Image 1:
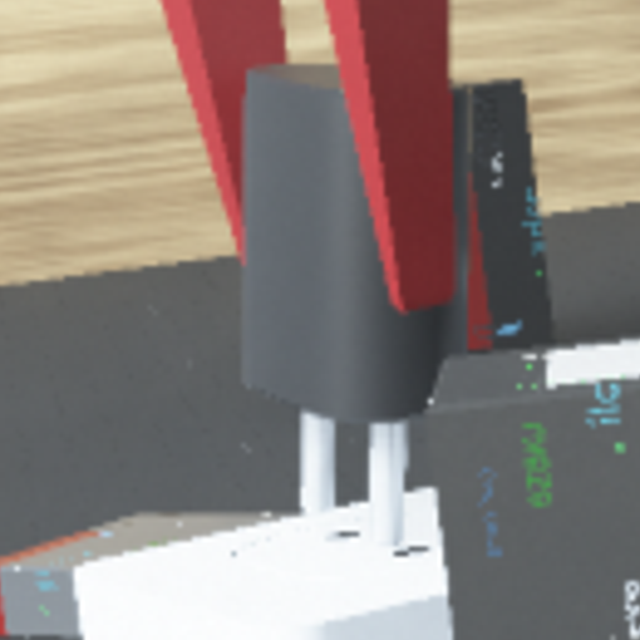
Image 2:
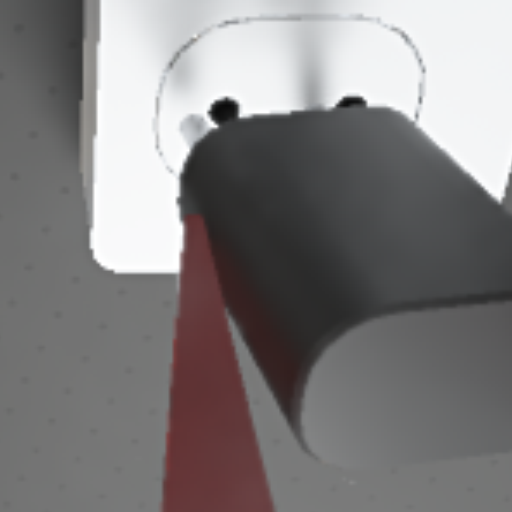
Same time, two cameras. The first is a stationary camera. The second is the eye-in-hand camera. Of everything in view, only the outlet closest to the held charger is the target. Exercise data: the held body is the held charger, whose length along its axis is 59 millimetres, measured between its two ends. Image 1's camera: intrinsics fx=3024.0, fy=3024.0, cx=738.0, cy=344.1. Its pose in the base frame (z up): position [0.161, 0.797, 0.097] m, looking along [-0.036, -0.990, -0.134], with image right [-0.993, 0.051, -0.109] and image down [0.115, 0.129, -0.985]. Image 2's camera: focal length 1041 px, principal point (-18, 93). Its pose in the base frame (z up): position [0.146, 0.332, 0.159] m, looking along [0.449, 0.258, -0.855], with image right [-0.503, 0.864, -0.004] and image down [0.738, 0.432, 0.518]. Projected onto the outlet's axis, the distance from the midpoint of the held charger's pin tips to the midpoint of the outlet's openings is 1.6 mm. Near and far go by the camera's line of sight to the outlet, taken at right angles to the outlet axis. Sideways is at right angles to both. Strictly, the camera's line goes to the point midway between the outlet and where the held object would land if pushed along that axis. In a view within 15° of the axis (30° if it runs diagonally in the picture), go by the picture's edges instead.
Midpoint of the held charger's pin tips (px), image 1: (351, 527)
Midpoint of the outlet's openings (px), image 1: (376, 543)
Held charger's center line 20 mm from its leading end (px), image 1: (353, 376)
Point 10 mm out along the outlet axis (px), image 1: (366, 466)
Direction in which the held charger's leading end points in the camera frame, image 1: [-0.04, 0.98, 0.19]
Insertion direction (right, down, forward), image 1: [0.11, 0.98, 0.13]
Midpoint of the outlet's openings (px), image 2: (287, 110)
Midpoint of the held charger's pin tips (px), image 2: (253, 119)
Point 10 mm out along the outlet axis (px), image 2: (304, 147)
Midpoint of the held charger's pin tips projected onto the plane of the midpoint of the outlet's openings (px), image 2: (250, 114)
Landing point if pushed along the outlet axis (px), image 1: (353, 539)
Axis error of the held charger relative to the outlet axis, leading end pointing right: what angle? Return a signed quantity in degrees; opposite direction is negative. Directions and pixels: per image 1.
-8
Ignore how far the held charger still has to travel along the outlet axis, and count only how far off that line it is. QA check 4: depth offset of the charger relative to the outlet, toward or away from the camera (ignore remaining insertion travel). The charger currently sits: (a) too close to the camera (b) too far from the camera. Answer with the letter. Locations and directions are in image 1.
b
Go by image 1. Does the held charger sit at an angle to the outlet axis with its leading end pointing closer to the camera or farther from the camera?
Farther
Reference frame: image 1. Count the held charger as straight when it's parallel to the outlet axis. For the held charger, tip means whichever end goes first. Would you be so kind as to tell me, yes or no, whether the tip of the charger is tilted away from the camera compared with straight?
Yes
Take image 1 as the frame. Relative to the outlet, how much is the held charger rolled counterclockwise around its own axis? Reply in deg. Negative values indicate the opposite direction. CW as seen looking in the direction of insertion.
0
